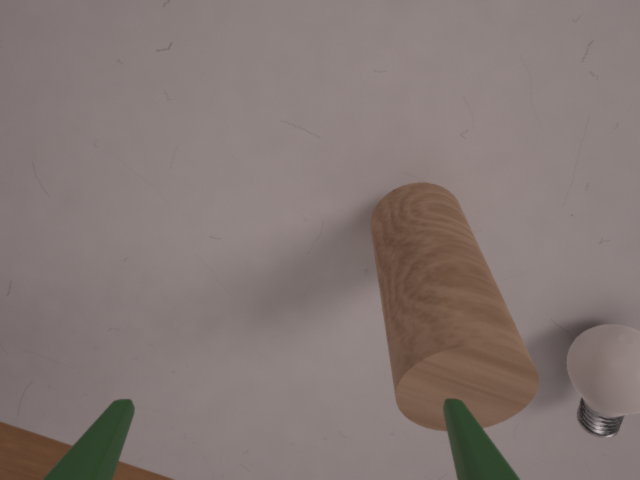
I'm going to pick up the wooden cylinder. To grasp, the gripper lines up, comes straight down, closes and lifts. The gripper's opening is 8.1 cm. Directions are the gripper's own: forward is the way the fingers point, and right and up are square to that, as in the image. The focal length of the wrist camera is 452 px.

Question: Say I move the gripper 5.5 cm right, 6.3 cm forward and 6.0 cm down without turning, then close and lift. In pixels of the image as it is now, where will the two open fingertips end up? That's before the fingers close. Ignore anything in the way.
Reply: [335, 359] and [516, 359]

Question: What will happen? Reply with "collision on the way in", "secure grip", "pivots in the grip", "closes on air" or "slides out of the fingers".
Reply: slides out of the fingers

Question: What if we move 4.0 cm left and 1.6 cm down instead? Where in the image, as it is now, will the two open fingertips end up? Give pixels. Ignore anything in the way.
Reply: [5, 437] and [291, 437]

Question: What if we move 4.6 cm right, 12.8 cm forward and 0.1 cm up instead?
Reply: [315, 170] and [481, 169]

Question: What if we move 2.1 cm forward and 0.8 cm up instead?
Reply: [151, 322] and [432, 321]

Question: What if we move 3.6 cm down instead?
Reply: [162, 473] and [426, 473]

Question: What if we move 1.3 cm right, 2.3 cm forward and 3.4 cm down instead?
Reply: [217, 405] and [451, 405]

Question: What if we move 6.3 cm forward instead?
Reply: [190, 255] and [407, 254]

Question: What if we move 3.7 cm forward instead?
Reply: [171, 304] and [419, 303]

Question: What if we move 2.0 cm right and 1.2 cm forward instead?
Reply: [218, 365] and [505, 365]
